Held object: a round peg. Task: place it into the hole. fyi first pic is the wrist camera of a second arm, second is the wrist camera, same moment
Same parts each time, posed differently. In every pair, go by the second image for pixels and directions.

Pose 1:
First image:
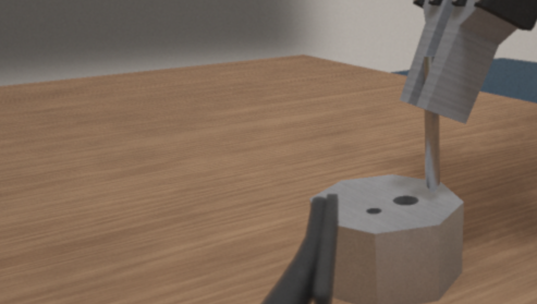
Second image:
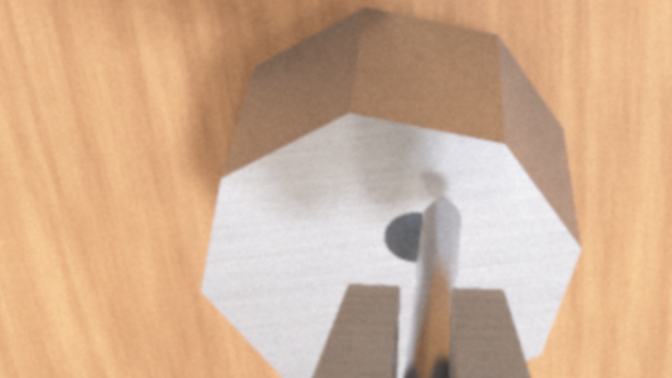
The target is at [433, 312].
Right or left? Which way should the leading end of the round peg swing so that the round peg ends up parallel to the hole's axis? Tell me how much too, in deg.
Left, 3 degrees
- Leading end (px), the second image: [443, 202]
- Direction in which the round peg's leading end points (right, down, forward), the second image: [0.08, -0.43, 0.90]

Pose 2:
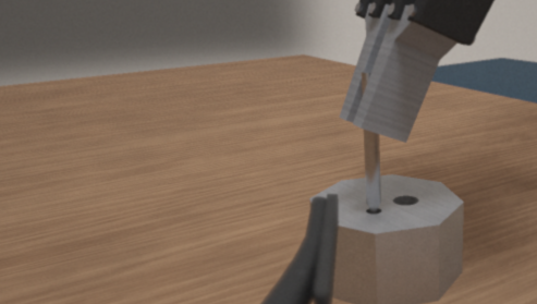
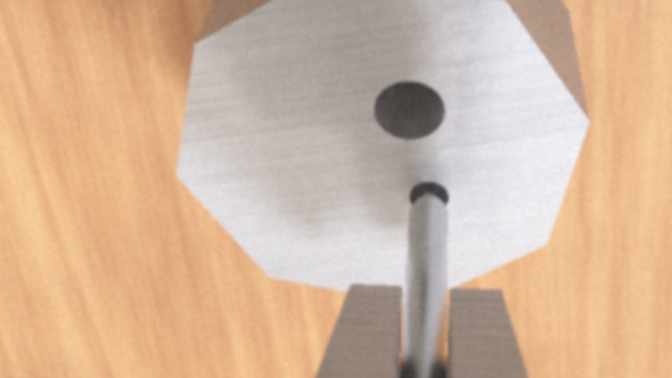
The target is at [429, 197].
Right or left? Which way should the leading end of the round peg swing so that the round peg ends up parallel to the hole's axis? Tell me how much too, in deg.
0 degrees
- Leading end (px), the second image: [429, 198]
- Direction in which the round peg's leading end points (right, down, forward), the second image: [0.03, -0.45, 0.89]
